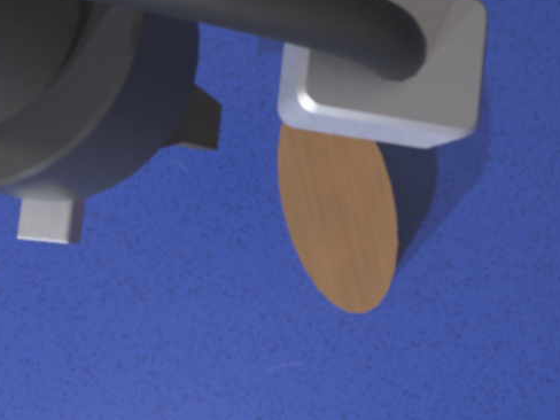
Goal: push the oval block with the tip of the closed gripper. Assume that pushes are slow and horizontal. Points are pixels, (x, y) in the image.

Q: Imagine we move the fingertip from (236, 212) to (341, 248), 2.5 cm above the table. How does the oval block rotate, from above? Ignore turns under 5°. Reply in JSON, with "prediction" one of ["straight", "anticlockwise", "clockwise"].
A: {"prediction": "anticlockwise"}
